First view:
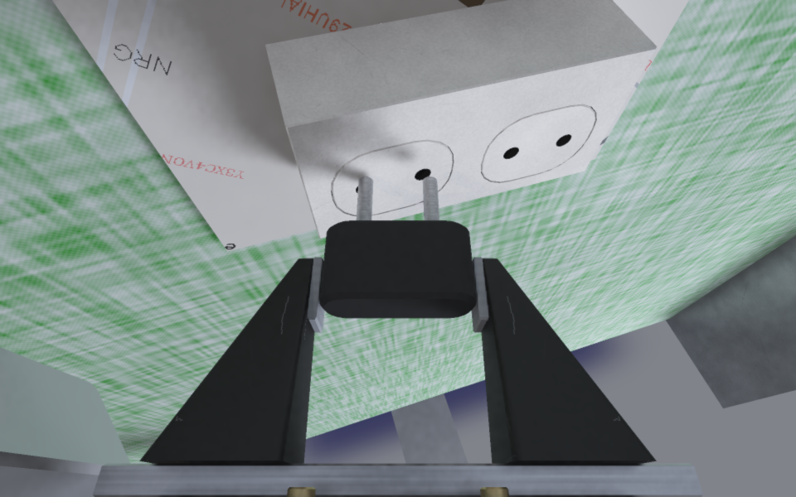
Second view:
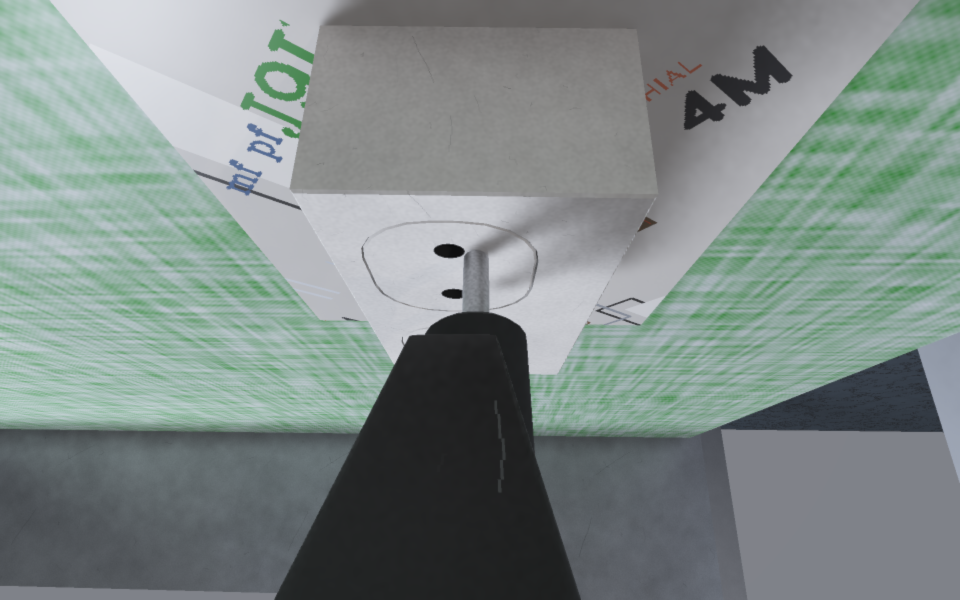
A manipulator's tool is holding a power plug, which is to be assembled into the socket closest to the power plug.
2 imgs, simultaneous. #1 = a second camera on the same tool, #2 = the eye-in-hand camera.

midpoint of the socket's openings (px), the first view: (393, 181)
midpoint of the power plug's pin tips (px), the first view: (398, 180)
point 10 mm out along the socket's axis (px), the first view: (403, 206)
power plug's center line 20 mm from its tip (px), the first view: (398, 236)
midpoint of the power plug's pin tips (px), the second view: (476, 292)
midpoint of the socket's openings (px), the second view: (452, 274)
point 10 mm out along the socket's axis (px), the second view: (449, 324)
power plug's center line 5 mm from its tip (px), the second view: (476, 313)
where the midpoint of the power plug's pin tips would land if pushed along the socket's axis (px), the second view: (476, 275)
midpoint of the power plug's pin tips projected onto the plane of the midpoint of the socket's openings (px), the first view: (394, 171)
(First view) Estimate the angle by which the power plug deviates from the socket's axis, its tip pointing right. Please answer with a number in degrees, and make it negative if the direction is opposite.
16
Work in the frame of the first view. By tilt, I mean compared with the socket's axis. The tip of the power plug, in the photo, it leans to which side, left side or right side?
right
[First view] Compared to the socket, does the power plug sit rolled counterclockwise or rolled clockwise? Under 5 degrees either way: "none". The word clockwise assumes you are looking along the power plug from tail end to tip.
none
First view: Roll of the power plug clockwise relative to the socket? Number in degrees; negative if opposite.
0
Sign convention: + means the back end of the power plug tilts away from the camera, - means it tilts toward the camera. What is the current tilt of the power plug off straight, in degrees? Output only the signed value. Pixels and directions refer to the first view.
-5
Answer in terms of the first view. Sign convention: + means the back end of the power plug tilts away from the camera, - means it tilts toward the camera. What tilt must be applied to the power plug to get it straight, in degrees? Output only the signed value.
+5
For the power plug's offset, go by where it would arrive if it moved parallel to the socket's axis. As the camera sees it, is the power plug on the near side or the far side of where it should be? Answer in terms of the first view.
the near side
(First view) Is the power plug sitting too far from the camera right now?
No
